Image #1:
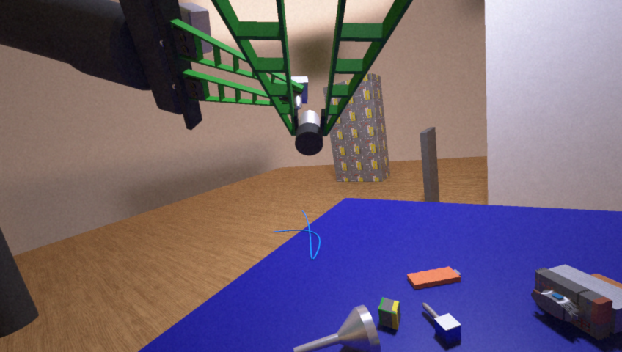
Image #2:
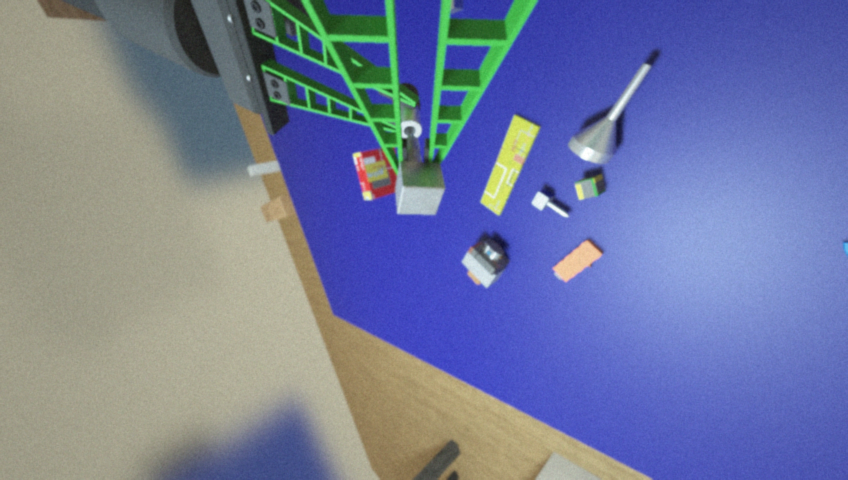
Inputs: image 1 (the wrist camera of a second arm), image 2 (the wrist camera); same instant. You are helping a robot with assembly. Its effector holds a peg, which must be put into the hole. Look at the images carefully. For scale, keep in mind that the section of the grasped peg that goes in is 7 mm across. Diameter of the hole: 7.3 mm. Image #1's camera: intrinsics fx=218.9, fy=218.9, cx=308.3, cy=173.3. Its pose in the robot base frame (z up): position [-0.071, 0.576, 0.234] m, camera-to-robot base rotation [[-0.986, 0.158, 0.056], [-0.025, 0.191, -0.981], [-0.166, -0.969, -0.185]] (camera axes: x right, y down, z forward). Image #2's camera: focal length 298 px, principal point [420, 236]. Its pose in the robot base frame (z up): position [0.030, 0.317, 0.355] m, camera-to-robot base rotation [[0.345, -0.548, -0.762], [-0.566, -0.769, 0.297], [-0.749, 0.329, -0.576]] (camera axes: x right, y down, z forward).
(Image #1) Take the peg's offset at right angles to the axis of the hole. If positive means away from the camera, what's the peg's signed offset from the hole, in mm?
-1.7 mm

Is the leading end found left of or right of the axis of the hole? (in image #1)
Left

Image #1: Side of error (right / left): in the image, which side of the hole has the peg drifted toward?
Left
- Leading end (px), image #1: [297, 107]
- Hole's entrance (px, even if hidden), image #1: [309, 119]
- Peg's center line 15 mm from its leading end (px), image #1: [297, 99]
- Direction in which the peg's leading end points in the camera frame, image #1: [0.05, 0.65, -0.76]
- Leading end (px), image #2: [410, 136]
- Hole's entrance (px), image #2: [409, 131]
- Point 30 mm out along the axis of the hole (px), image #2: [415, 171]
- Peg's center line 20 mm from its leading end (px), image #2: [414, 163]
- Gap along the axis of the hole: 14.4 mm
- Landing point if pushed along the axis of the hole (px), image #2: [408, 117]
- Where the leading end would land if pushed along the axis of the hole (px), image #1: [296, 116]
